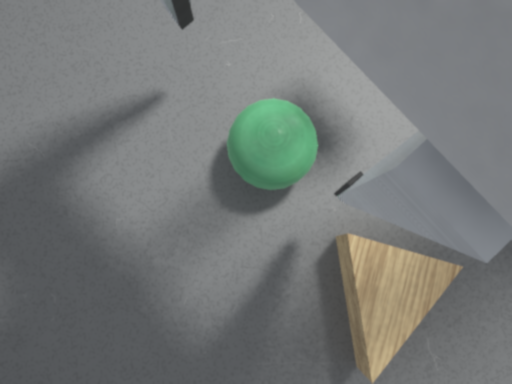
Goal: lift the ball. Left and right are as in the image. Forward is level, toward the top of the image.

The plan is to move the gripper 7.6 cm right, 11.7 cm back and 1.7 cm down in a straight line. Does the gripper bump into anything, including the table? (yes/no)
yes
